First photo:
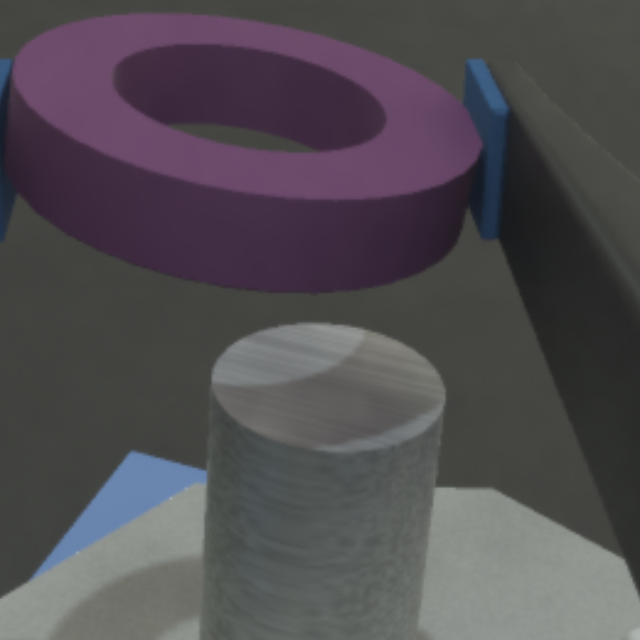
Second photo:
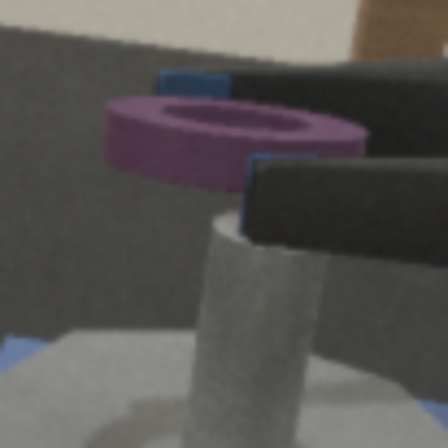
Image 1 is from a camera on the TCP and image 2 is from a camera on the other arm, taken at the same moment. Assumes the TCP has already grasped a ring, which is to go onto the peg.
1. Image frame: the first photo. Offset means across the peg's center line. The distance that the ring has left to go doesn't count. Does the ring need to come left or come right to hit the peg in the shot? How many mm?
Right, 11 mm
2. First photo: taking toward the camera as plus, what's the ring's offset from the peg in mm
-15 mm
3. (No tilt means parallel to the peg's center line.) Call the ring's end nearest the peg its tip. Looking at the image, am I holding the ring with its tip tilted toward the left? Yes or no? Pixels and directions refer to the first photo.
Yes
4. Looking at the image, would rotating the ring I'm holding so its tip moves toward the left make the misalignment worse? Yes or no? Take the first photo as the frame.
Yes
